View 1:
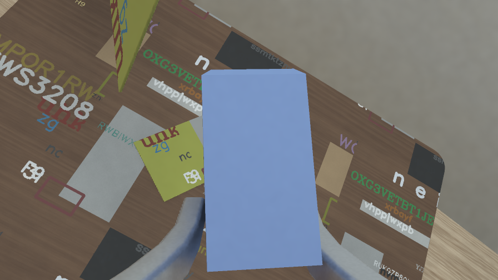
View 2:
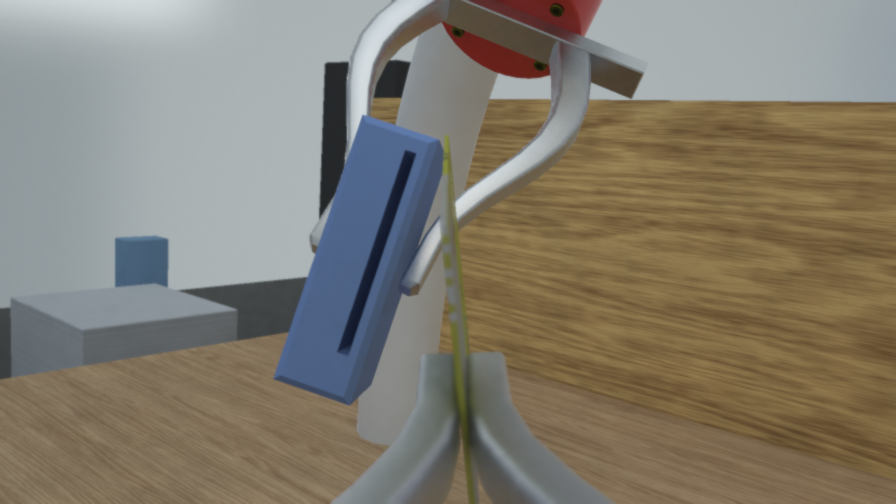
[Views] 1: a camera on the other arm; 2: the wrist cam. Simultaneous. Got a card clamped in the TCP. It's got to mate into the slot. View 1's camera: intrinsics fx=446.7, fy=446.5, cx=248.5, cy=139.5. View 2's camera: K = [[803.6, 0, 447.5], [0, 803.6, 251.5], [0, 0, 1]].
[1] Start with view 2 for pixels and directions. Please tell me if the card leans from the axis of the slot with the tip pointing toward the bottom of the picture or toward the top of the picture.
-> up

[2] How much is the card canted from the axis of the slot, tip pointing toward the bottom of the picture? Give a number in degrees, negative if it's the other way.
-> -17

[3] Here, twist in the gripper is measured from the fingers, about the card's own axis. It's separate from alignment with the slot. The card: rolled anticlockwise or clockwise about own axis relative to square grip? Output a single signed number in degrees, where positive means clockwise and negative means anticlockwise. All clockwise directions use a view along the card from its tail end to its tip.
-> -4

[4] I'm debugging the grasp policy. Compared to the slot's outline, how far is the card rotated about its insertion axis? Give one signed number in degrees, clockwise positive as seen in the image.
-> -24°

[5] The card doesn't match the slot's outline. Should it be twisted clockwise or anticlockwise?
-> clockwise
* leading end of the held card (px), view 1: [143, 34]
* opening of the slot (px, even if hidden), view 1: [223, 113]
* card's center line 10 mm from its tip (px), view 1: [140, 7]
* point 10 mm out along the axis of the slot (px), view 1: [222, 80]
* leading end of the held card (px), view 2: [458, 249]
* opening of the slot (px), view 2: [376, 252]
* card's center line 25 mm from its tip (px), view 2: [459, 281]
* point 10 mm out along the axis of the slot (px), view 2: [371, 252]
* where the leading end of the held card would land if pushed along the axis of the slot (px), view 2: [461, 251]
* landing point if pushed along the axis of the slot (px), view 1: [143, 107]
